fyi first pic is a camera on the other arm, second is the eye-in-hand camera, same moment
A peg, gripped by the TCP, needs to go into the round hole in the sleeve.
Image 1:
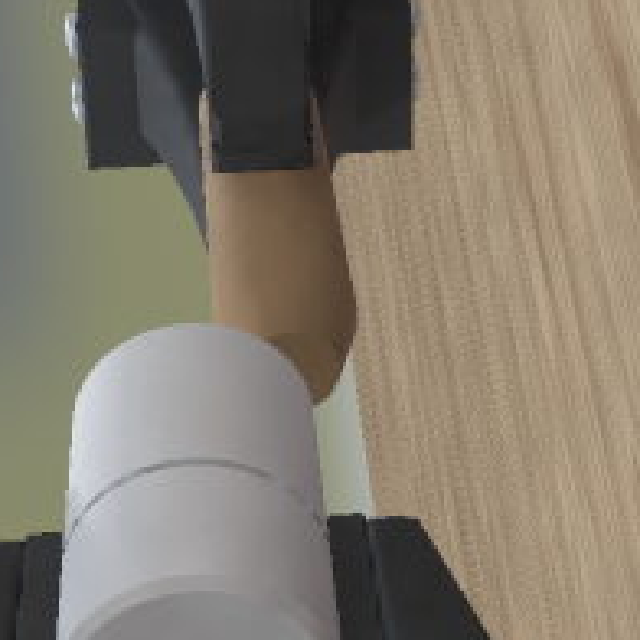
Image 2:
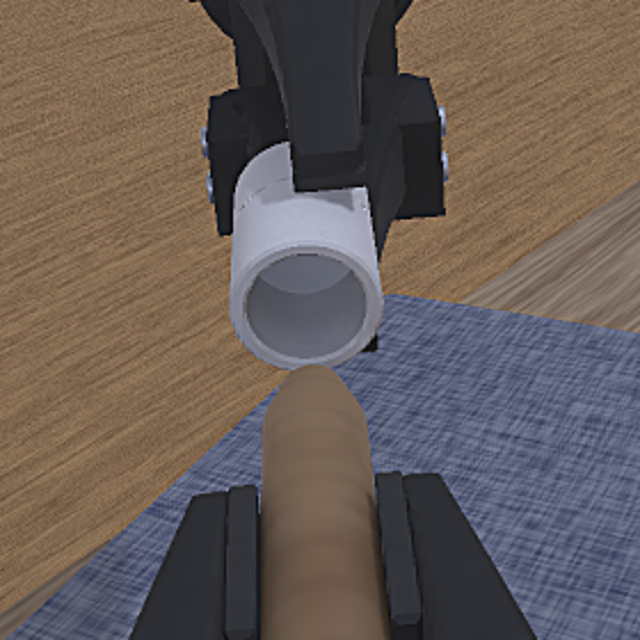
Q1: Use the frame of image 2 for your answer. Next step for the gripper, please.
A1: Shift the peg 6.7 mm toward the viewer. Then push it straight in.
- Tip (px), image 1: (292,372)
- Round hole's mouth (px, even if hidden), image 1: (194,421)
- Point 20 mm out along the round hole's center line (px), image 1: (190,257)
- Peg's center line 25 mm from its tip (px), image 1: (268,187)
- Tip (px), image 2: (312,391)
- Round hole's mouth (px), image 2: (306,309)
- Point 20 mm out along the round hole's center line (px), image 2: (313,435)
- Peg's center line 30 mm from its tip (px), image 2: (324,617)
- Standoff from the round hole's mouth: 4.5 mm
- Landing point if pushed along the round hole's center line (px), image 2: (311,365)
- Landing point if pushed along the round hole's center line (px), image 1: (297,413)
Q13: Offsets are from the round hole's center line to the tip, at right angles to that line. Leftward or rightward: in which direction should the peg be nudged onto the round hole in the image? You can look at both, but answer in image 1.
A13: Leftward
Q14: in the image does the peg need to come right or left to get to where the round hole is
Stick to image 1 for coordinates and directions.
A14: left
